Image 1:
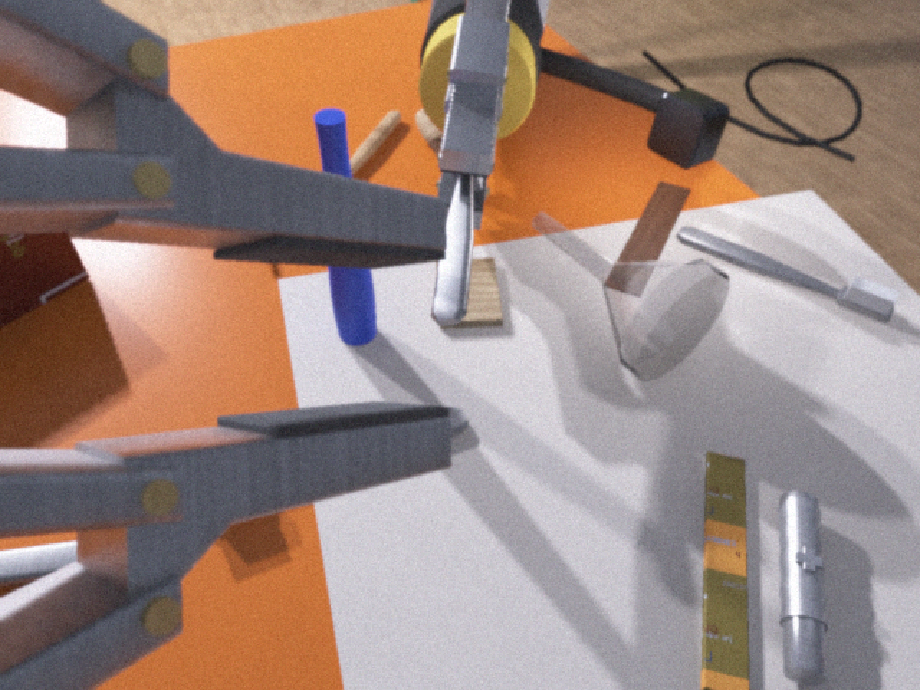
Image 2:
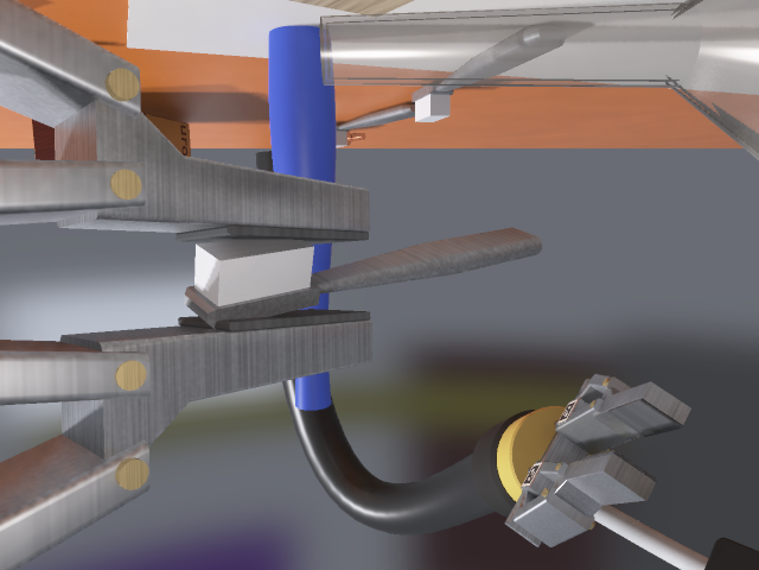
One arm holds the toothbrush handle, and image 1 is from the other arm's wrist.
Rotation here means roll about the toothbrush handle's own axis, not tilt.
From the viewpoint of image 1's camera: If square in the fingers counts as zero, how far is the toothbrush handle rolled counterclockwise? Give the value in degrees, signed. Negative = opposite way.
+22

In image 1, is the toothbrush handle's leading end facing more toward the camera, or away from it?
toward
